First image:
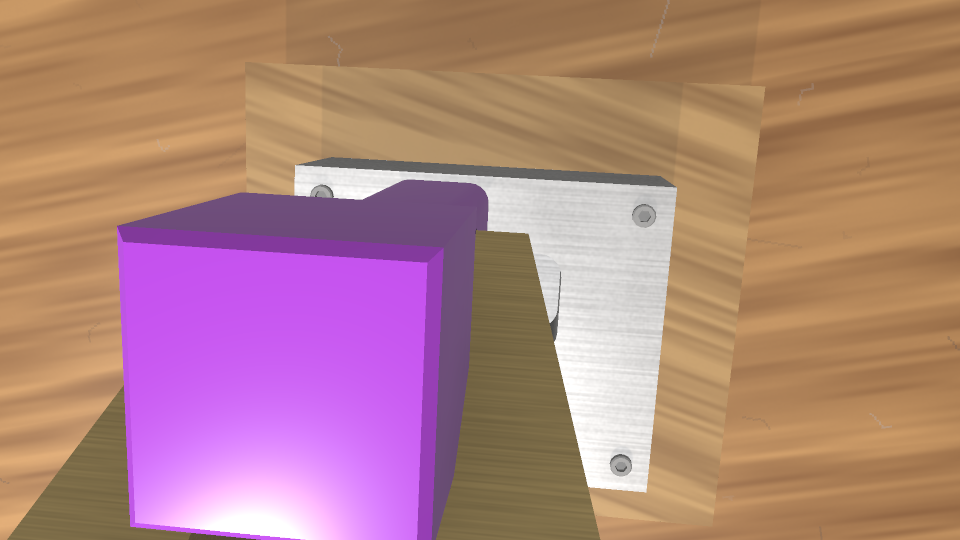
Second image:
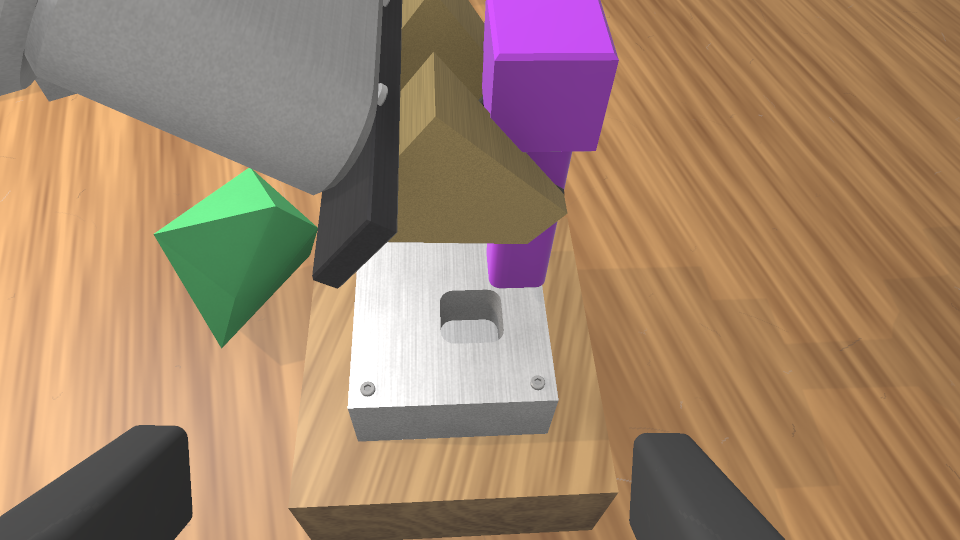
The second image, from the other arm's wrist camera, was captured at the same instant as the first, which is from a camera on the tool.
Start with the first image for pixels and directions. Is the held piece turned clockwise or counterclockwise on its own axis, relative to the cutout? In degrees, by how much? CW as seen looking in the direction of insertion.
0°
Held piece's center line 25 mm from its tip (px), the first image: (413, 255)
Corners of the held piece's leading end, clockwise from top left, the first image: (390, 178), (489, 184), (484, 282), (387, 275)
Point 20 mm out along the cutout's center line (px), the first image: (500, 329)
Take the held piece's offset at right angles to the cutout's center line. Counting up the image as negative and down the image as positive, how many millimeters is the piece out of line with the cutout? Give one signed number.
-14.9 mm
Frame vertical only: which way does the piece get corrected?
Toward the bottom
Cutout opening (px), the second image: (471, 315)
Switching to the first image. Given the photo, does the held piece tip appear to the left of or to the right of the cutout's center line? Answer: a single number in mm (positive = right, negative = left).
-12.1
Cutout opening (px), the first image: (508, 301)
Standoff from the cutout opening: 9.0 mm
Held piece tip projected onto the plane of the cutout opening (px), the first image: (444, 223)
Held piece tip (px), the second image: (515, 264)
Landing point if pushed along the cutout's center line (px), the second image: (513, 281)
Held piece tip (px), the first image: (437, 230)
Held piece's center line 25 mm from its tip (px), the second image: (522, 212)
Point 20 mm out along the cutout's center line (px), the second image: (473, 279)
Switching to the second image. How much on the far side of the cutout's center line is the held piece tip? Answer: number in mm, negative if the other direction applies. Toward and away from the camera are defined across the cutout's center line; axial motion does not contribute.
+14.9
